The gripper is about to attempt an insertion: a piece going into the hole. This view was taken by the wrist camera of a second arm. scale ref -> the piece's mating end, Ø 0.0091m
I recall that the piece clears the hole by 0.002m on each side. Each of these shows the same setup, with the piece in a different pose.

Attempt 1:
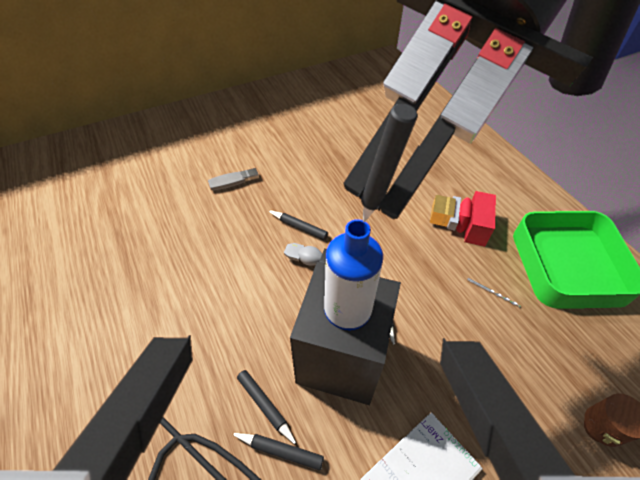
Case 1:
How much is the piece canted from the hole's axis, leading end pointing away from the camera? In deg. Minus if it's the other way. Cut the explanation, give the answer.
3
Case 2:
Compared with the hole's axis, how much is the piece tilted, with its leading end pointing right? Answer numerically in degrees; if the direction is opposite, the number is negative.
-8
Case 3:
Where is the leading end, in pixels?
[364, 220]
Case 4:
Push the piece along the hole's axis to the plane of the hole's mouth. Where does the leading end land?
[363, 226]
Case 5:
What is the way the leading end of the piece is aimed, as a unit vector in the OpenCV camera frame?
[-0.13, 0.53, 0.84]
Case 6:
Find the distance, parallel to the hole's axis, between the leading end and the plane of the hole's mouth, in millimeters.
5.7 mm

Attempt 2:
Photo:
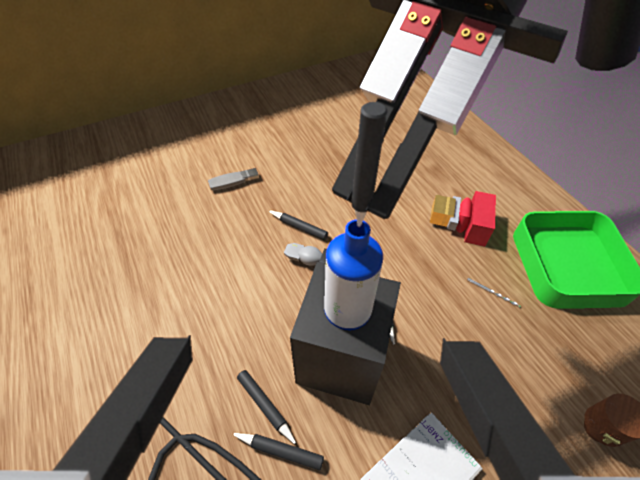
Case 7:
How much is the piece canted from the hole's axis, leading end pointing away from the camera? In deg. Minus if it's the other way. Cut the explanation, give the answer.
0
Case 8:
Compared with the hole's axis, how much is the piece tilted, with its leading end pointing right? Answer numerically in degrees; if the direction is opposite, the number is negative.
0
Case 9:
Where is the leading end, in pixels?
[359, 225]
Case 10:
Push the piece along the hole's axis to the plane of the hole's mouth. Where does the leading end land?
[358, 227]
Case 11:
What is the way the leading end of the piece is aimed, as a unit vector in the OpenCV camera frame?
[-0.01, 0.60, 0.80]
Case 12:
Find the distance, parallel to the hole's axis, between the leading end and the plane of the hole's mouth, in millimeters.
2.3 mm

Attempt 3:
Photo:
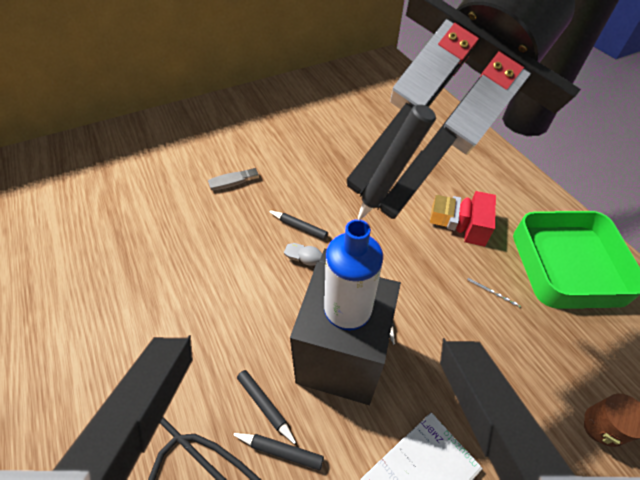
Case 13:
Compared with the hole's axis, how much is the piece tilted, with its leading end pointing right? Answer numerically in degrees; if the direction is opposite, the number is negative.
-17
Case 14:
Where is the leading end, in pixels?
[359, 219]
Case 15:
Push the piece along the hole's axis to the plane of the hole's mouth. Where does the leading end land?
[358, 222]
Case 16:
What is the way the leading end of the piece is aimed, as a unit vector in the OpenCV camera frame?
[-0.29, 0.55, 0.78]
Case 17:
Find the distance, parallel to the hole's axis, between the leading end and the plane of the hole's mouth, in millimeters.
3.0 mm

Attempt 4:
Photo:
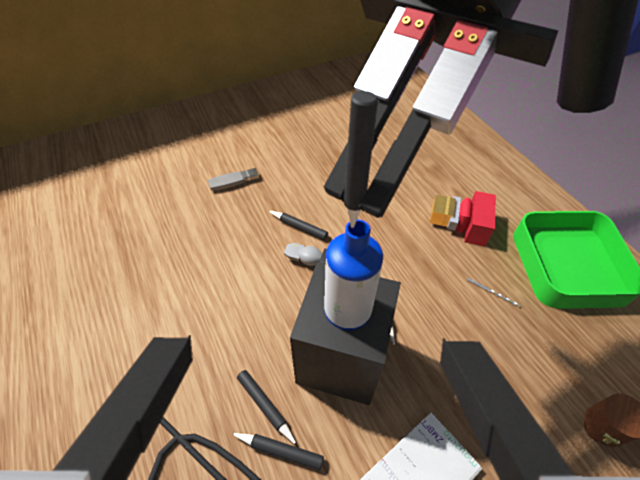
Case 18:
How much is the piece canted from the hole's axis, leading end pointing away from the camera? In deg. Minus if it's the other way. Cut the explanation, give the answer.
-4
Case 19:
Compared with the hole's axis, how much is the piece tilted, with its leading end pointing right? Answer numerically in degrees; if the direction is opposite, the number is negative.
1
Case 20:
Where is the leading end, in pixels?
[352, 226]
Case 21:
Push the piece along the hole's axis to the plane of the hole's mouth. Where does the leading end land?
[351, 235]
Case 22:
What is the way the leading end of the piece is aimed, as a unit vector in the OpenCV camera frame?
[-0.01, 0.66, 0.75]
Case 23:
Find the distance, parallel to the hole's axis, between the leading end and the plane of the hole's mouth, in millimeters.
9.1 mm

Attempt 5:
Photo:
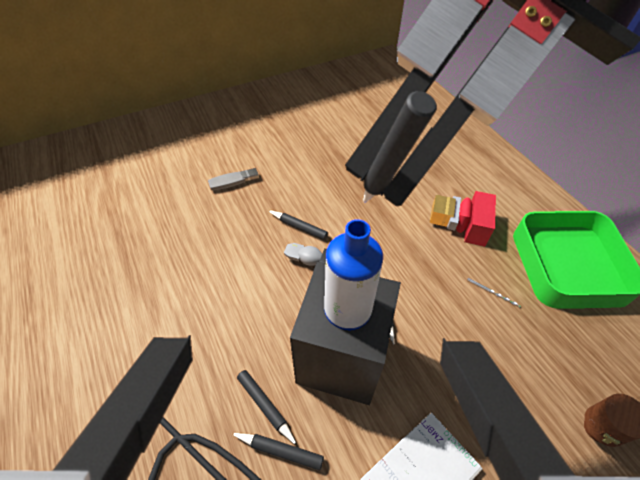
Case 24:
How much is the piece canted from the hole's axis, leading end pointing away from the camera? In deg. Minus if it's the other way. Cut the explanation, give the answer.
14
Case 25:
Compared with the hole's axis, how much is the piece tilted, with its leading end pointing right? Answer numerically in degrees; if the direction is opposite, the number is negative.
-12
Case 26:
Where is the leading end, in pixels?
[364, 201]
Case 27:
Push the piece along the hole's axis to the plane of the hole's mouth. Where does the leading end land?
[361, 229]
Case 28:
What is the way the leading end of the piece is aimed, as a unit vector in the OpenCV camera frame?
[-0.17, 0.36, 0.92]
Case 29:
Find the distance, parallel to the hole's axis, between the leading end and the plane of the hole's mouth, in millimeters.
26.1 mm

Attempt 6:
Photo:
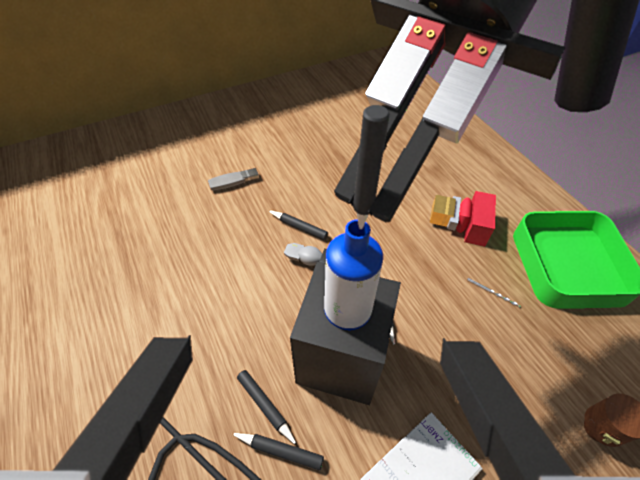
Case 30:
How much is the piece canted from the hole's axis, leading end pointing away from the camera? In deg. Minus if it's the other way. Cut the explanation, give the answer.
0
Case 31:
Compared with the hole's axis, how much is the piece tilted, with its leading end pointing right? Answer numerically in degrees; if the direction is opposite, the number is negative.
0
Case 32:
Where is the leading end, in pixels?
[360, 227]
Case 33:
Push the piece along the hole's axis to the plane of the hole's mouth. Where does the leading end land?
[360, 229]
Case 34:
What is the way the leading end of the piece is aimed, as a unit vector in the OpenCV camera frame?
[-0.01, 0.60, 0.80]
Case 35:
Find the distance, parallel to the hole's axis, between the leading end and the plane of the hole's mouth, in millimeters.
1.5 mm

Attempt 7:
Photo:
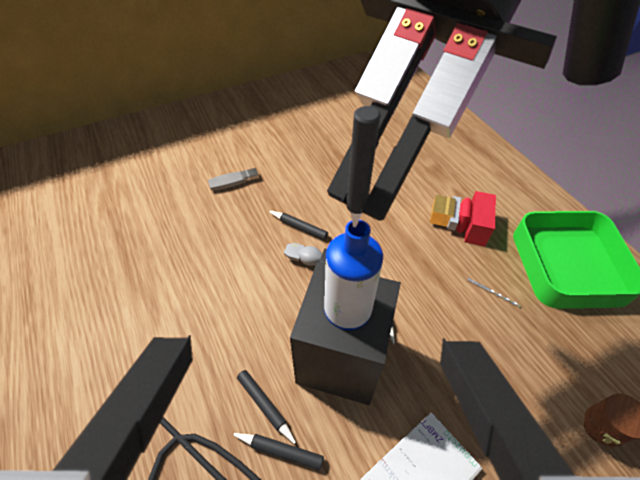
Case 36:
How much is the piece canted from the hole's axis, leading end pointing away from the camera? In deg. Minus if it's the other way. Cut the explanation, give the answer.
2
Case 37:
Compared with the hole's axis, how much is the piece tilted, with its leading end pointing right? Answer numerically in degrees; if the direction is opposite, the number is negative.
0
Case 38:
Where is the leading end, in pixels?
[354, 226]
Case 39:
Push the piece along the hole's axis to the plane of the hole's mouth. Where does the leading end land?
[354, 227]
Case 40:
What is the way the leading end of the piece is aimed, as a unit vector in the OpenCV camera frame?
[0.00, 0.58, 0.81]
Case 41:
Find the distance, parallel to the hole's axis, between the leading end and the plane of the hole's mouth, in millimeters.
1.0 mm

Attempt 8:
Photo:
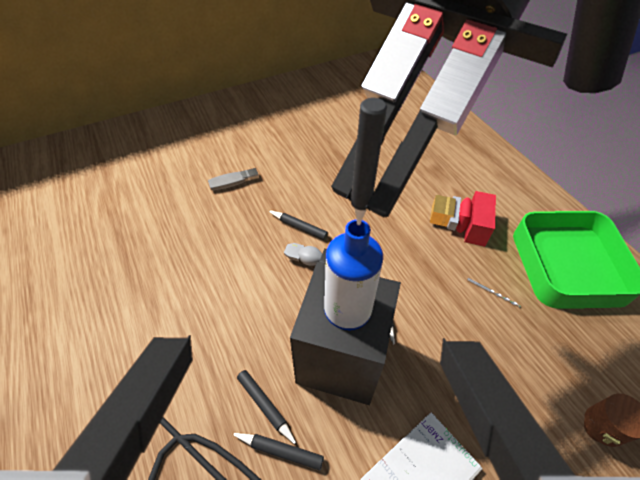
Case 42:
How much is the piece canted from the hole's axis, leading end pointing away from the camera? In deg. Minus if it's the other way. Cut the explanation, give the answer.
0
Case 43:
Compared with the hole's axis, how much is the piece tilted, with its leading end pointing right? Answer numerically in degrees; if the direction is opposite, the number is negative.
0
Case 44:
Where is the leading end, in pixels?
[358, 223]
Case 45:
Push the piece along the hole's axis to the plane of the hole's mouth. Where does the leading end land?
[358, 228]
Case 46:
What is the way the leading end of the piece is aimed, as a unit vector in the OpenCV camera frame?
[-0.01, 0.60, 0.80]
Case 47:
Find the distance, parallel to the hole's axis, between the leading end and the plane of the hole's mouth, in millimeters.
5.0 mm
